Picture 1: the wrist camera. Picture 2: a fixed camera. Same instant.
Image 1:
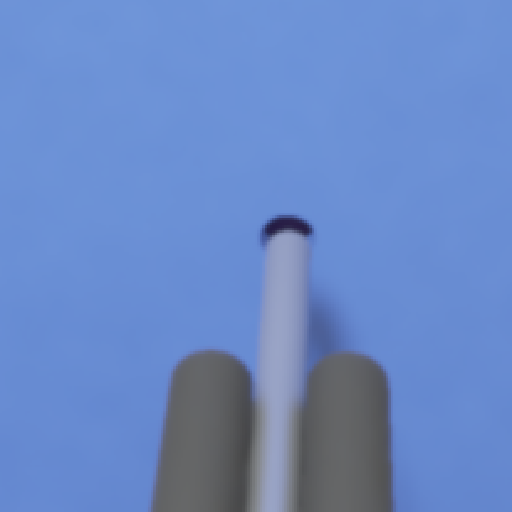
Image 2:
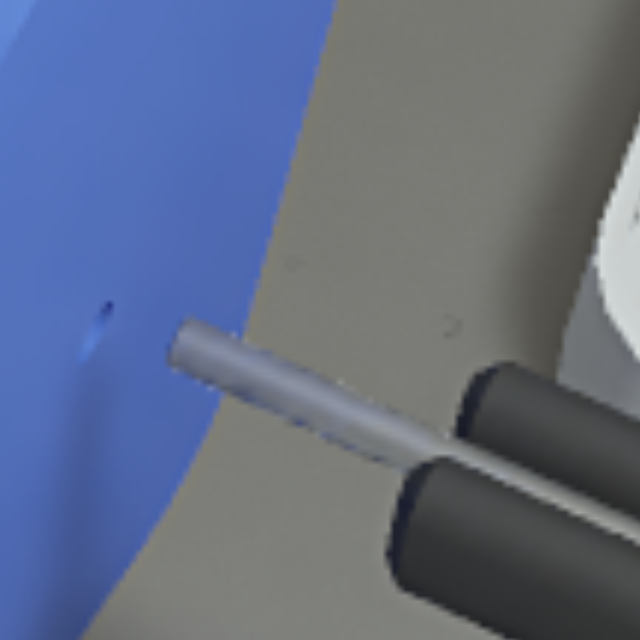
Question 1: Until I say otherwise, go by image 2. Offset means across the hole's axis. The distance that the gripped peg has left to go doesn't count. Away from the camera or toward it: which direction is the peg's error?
Toward the camera.
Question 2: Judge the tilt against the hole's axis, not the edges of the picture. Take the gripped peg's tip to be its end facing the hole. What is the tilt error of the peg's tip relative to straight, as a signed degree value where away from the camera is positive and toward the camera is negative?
+3°
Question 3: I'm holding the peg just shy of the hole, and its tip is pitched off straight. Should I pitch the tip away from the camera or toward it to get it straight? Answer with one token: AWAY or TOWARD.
TOWARD
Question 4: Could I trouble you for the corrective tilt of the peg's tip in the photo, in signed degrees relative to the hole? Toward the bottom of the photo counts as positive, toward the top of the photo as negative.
-2°
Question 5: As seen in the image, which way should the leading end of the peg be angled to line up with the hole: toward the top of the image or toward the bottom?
top
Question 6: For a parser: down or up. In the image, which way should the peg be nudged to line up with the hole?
down
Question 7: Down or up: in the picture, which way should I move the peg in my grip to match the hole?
down
